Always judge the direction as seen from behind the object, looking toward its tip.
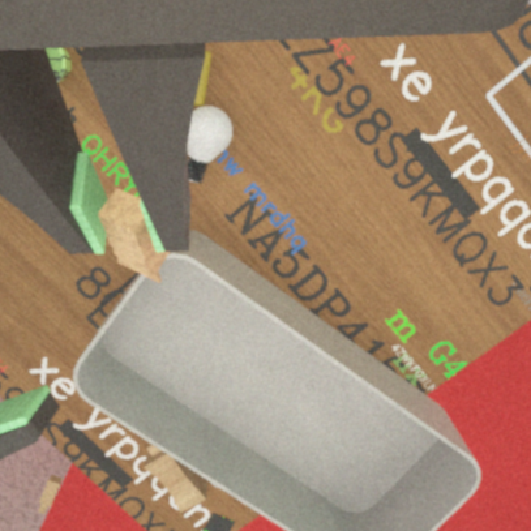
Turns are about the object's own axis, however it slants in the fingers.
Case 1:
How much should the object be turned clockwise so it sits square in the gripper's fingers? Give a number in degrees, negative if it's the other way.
-28.4
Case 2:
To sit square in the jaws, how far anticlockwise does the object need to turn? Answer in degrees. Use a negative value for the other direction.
28.4
